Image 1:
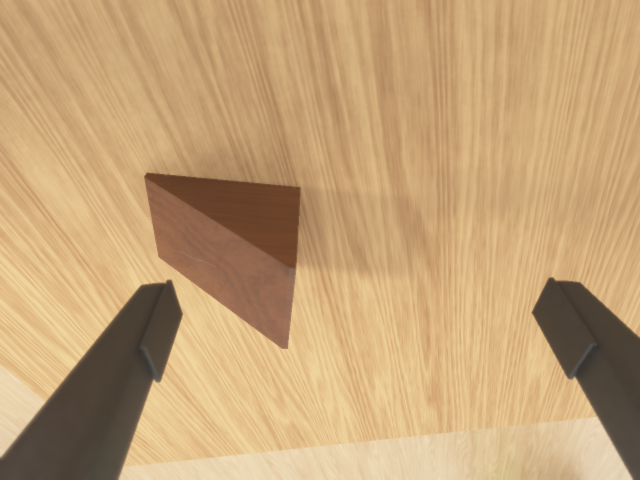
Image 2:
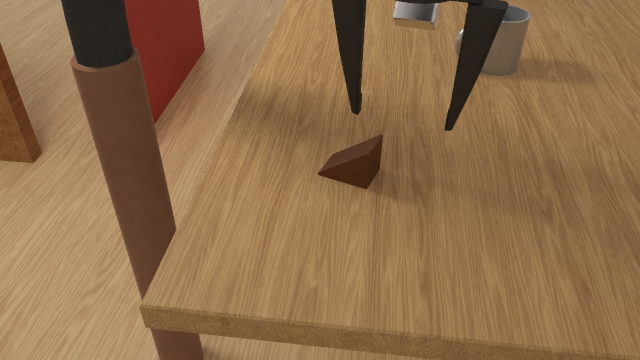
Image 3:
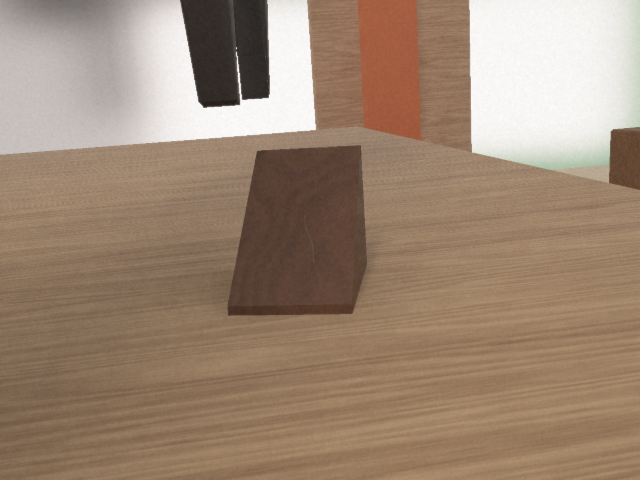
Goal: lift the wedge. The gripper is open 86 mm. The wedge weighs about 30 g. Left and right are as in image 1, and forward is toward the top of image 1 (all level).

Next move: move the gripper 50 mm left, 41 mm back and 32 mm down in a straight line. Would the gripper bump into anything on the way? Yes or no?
No
